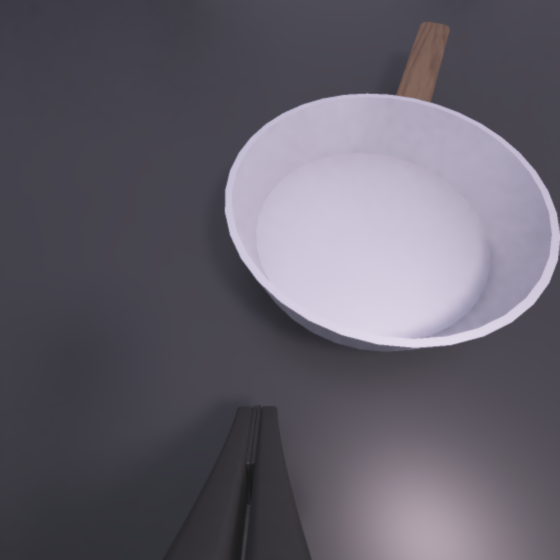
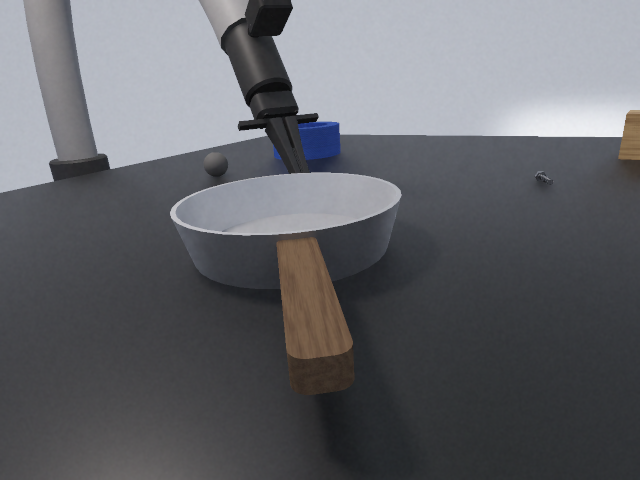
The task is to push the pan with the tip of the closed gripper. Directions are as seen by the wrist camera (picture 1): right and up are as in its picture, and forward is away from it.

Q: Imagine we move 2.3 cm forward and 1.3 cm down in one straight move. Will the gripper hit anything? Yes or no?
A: Yes

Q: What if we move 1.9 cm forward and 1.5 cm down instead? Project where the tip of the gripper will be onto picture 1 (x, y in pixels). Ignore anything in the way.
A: (260, 436)
